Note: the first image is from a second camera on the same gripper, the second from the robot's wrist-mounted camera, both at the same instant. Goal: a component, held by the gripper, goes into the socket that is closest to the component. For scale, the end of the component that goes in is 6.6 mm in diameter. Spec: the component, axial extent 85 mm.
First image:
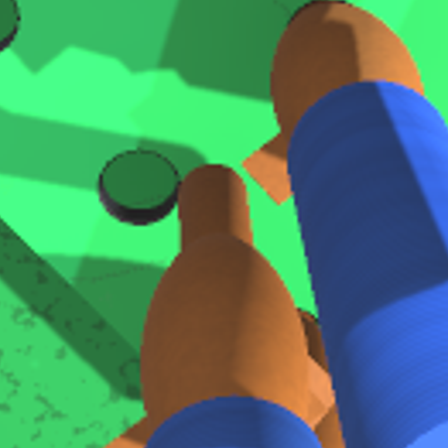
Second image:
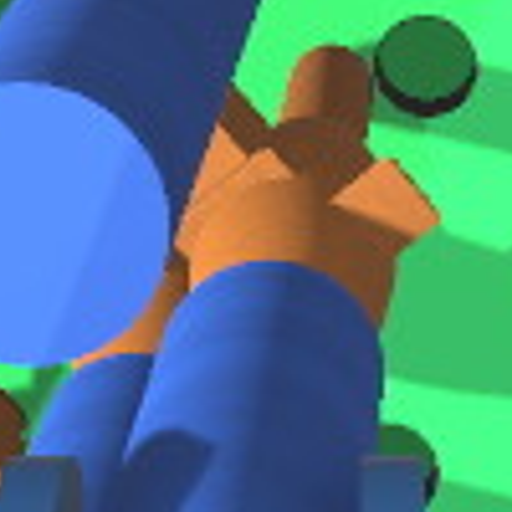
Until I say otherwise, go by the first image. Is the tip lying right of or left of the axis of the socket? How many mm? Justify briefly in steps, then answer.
Tip at x=212, y=193, socket at x=139, y=187
Gap along the axis ≈ 2.8 mm
Pushed straight in, it lands at x=211, y=181
Its miss has a component of 72.8 px right
Scale that way ≈ 10.3 px/mm
Offset = 72.8 / 10.3 = 7.1 mm
=> 7.1 mm right

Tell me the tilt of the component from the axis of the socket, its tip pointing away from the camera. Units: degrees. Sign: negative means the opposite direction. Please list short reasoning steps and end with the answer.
Tip at x=212, y=193
30 mm back along its center line: x=224, y=362
If it were straight, that would be at x=225, y=362
The difference has a component of 0.5 px towards the camera
At about 11.72 px/mm, that's 0.5 / 11.72 = 0.0 mm
Its back end leans asin(0.0 / 30) = 0° that way
=> 0

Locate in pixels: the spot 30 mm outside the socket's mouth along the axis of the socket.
x=130, y=351

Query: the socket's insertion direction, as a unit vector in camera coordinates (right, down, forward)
[-0.06, -0.34, 0.94]

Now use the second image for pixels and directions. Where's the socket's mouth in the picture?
x=425, y=66

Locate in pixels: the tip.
x=331, y=84

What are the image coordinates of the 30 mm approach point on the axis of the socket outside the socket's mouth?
x=411, y=230

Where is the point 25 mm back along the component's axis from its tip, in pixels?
x=302, y=222

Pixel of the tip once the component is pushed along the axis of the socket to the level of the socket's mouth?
x=334, y=72

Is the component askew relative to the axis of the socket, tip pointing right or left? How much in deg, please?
0 degrees
